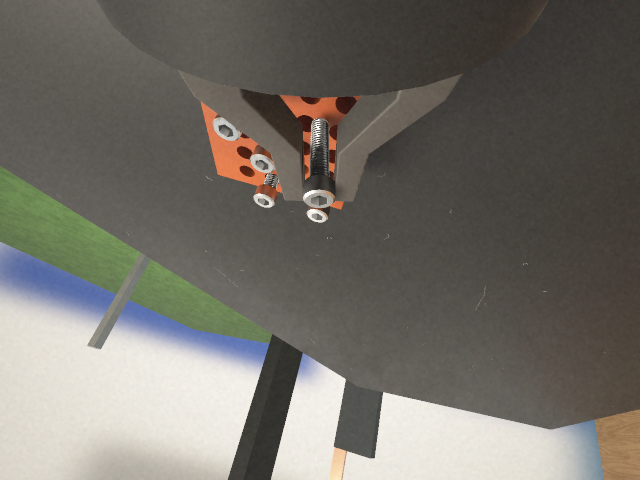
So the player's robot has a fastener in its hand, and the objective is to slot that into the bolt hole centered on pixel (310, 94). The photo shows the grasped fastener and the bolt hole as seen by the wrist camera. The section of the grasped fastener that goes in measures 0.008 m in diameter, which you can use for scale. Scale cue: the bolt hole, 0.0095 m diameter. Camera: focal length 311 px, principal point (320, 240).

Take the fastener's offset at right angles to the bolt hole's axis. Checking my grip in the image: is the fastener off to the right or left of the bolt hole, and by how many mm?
Right, 8.2 mm
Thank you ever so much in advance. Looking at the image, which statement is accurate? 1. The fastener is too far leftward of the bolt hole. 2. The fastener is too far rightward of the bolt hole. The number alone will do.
2
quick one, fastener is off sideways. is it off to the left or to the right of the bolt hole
to the right
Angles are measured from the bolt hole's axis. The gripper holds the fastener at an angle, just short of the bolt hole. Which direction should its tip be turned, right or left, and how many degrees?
Right, 13 degrees
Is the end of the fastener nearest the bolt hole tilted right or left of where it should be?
left
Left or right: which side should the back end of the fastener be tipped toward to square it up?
Left
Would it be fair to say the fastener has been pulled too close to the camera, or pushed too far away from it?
pushed
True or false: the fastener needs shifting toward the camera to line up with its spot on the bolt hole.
True
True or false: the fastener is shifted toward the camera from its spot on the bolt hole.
False
